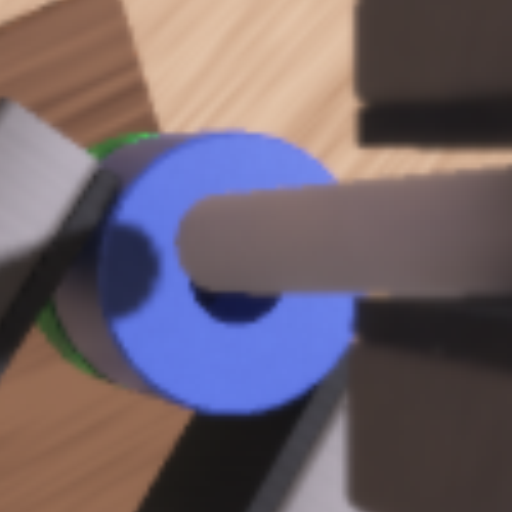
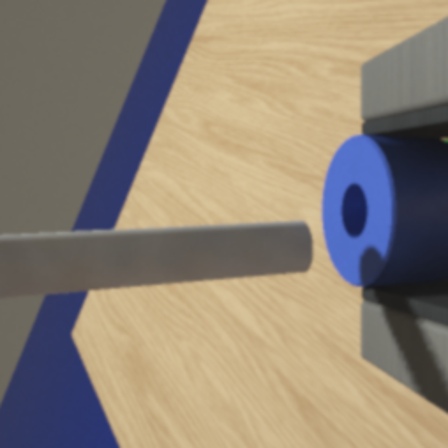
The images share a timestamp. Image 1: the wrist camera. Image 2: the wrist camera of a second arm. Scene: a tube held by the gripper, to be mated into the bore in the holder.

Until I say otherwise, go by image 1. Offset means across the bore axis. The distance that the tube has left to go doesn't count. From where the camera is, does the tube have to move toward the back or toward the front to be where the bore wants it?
back
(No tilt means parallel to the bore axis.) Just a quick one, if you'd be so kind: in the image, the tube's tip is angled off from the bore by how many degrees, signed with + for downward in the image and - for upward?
+2.8°
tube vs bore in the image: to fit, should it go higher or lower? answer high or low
low
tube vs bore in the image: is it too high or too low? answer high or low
high
